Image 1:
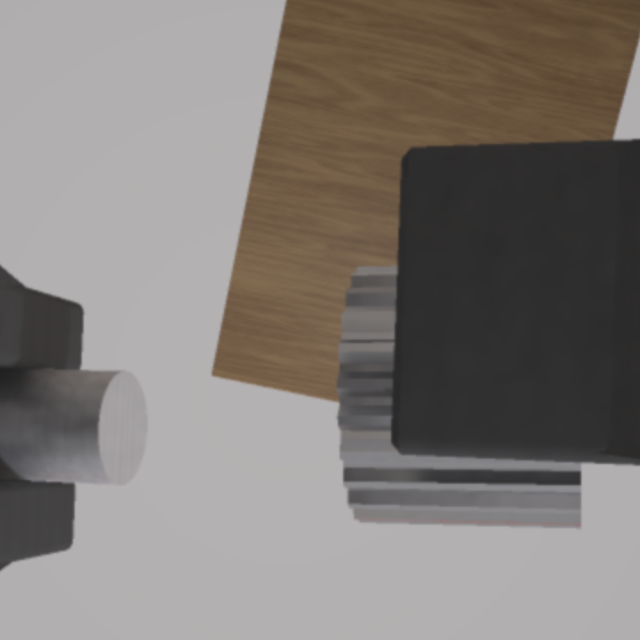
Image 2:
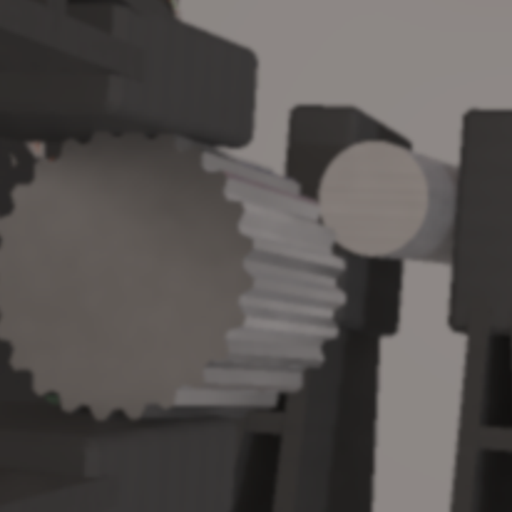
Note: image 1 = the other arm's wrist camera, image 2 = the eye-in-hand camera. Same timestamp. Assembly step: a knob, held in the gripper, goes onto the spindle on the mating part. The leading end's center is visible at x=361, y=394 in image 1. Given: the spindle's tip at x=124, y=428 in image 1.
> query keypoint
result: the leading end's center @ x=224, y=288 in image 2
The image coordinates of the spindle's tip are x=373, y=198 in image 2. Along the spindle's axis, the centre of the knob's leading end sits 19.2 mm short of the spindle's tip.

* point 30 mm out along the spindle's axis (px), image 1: x=546, y=445
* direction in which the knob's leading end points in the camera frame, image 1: [-0.97, 0.00, 0.24]
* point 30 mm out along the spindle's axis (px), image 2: x=197, y=159
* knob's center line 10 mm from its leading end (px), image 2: x=146, y=275
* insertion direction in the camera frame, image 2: [0.23, 0.06, 0.97]
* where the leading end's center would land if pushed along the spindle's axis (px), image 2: x=332, y=293
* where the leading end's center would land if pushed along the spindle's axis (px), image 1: x=81, y=386
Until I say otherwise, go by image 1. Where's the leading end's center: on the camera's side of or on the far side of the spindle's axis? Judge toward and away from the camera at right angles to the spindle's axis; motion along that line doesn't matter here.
camera's side
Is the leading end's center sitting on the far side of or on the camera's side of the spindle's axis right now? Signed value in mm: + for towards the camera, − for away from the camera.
7
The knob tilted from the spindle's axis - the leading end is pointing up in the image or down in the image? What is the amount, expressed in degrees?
down, 2°
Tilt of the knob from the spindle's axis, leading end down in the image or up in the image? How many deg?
down, 2°
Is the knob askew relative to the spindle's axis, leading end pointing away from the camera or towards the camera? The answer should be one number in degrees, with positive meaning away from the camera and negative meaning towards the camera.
-3
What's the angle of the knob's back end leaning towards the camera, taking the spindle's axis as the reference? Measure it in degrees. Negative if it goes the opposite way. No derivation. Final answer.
-3
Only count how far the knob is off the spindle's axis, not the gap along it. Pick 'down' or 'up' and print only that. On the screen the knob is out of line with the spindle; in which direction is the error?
up
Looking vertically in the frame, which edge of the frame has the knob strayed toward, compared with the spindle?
The top edge
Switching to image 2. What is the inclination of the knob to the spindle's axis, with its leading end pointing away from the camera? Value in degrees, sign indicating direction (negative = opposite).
-2
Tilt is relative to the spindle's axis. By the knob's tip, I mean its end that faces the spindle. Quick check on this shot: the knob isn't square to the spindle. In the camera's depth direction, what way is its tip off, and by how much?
Toward the camera, 2°
